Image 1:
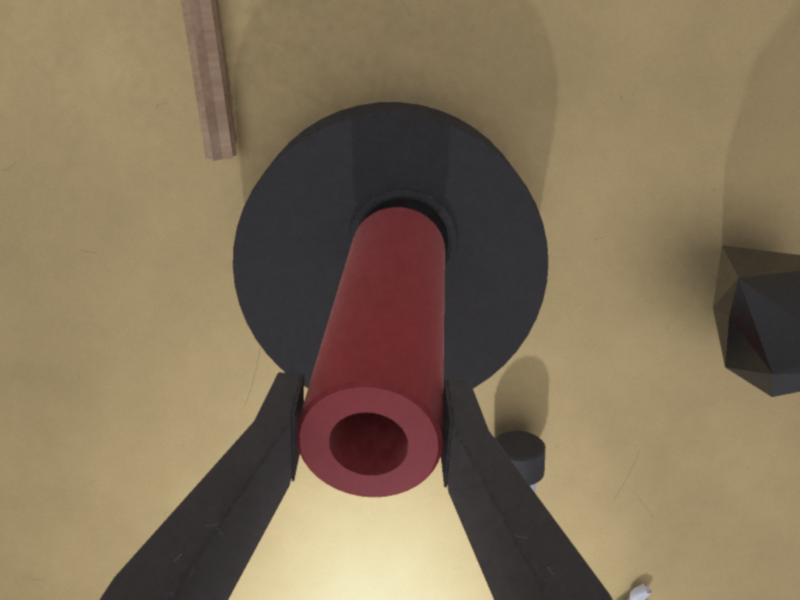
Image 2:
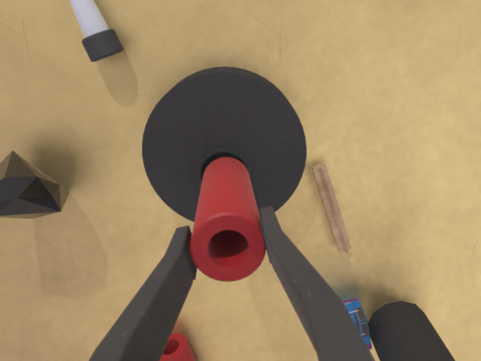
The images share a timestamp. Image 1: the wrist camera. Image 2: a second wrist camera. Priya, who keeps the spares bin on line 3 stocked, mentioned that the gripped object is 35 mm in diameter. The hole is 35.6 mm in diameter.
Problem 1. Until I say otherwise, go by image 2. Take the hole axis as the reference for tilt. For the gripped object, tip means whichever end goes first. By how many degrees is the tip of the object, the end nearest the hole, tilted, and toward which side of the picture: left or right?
2° to the left

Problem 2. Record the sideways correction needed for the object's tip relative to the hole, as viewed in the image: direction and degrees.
Right, 2°

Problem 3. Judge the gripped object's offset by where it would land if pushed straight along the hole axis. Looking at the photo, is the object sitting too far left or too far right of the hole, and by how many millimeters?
Too far right, 1.9 mm

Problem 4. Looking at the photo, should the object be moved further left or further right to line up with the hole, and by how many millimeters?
Further left, 1.9 mm

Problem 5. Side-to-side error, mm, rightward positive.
1.9 mm

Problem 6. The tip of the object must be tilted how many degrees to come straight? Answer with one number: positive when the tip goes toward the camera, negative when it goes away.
+7°

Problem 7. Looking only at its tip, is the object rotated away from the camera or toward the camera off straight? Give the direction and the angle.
Away from the camera, 7°

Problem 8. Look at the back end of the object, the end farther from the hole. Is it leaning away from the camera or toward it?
Toward it
